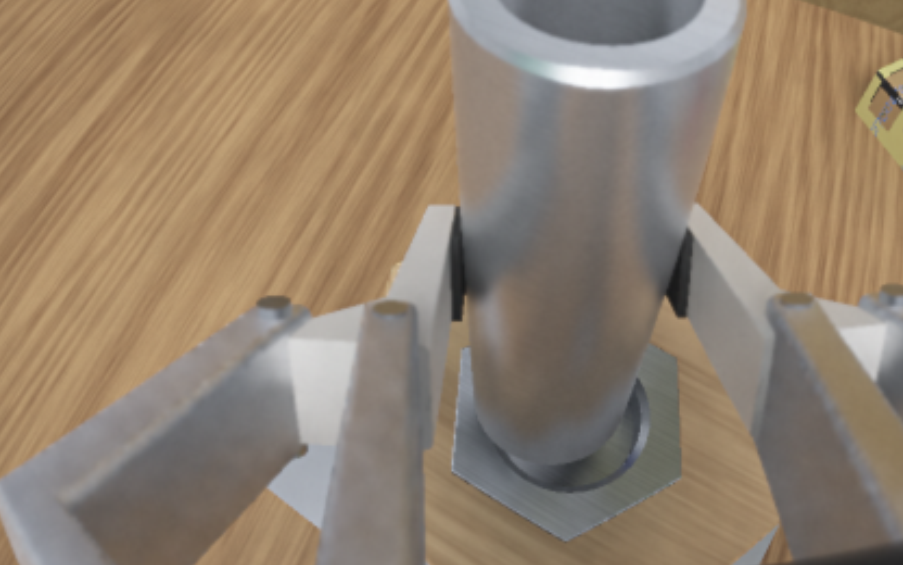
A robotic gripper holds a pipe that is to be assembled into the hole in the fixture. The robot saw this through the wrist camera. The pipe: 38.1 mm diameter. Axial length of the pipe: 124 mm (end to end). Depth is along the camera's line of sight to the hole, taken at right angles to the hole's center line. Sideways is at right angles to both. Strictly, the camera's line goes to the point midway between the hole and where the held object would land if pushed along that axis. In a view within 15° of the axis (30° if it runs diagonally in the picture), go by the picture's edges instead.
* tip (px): [549, 394]
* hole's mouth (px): [569, 414]
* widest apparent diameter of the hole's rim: 147 px
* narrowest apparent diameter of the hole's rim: 137 px
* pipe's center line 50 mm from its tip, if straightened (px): [572, 317]
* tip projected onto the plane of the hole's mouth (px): [547, 403]
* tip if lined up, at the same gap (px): [573, 405]

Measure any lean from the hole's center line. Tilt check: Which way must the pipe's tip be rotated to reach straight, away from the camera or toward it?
The tip must be rotated 6° away from the camera.

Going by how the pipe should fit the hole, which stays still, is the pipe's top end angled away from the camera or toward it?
The top end is angled 6 degrees away from the camera.

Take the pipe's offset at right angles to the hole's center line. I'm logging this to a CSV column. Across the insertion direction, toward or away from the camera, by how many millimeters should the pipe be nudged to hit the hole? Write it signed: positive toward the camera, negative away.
0.9

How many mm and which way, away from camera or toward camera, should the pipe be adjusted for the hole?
0.9 mm toward the camera.

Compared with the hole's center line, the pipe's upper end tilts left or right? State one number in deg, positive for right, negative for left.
-4

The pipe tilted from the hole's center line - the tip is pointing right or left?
right
